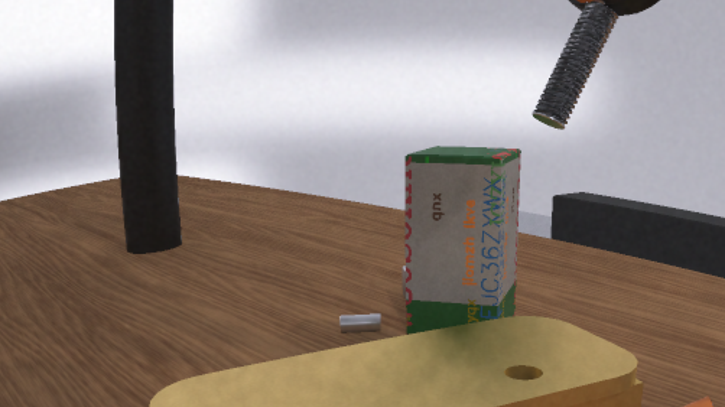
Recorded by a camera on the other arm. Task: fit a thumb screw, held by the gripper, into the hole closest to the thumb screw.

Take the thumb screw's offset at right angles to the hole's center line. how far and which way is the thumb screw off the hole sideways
3 mm right
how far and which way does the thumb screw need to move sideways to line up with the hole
3 mm left
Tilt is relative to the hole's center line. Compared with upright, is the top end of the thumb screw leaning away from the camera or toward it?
away
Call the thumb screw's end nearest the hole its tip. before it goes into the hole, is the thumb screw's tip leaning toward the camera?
yes
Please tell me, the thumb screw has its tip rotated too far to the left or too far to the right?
Too far to the left.
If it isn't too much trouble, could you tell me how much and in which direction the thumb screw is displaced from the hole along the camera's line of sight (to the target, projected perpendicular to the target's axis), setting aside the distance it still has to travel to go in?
2 mm toward the camera
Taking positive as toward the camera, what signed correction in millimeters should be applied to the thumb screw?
-2 mm
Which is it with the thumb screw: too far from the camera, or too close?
Too close to the camera, 2 mm.
